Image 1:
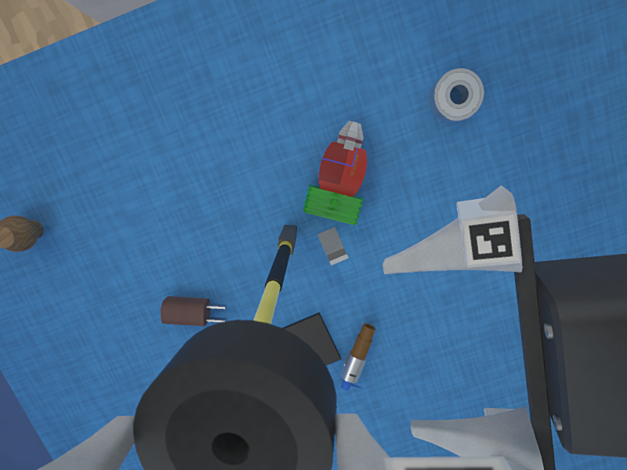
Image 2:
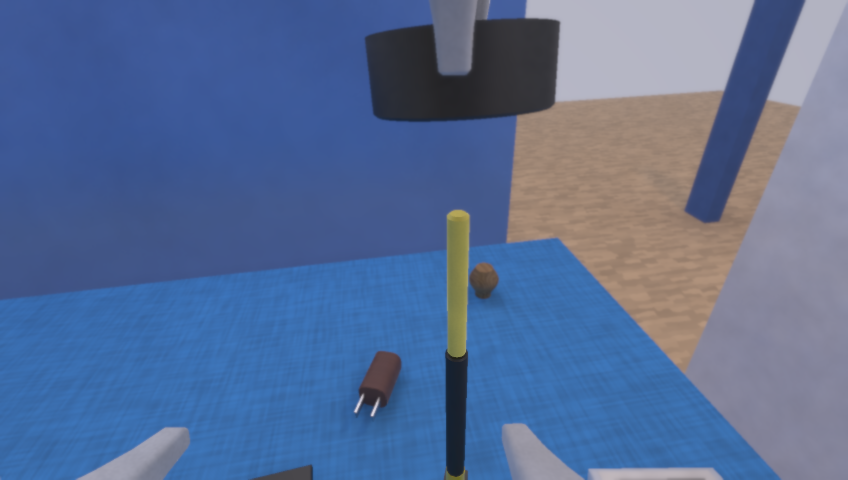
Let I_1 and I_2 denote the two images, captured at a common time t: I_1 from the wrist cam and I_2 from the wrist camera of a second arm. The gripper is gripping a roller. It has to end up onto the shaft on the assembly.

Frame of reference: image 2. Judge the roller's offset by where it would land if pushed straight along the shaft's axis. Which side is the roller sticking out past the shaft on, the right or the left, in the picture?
right
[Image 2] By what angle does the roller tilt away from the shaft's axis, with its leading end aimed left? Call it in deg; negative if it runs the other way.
-2
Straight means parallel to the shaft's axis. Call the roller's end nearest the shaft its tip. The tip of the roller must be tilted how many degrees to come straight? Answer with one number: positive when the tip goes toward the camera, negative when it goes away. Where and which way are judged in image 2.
-7°
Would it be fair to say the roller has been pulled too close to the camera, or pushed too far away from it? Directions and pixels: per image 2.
pulled
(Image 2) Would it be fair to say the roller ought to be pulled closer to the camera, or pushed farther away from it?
pushed
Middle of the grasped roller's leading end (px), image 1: [251, 395]
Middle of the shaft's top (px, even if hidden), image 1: [255, 343]
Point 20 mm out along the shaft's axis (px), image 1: [245, 375]
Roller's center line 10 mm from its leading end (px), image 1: [240, 423]
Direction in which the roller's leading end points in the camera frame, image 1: [0.11, -0.25, 0.96]
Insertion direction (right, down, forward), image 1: [0.00, -0.20, 0.98]
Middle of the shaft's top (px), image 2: [458, 213]
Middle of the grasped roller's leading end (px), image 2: [461, 110]
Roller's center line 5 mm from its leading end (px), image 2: [461, 89]
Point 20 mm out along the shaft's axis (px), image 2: [458, 148]
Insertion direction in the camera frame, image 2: [0.03, 0.86, 0.50]
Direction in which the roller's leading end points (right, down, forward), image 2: [0.07, 0.92, 0.39]
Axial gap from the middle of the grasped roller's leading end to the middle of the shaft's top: 0.0311 m
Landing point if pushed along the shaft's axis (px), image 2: [460, 219]
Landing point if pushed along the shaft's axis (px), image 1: [266, 340]
